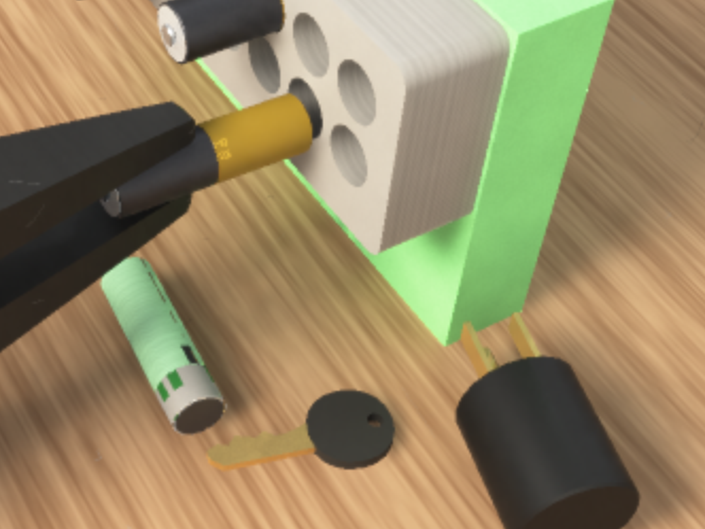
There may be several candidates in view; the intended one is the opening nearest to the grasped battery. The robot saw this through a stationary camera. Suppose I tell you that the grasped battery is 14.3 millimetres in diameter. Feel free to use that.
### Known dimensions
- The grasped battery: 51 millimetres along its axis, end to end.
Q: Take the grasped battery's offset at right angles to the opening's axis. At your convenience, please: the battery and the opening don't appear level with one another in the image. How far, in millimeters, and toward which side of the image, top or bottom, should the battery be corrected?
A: Toward the top, 2 mm
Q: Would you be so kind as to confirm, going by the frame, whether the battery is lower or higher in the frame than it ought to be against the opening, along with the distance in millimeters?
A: Lower, 2 mm
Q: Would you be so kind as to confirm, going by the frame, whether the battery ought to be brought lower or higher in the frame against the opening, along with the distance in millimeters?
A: Higher, 2 mm
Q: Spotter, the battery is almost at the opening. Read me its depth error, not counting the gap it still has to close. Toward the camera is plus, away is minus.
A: -3 mm
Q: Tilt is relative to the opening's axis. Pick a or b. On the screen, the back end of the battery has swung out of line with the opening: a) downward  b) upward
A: b
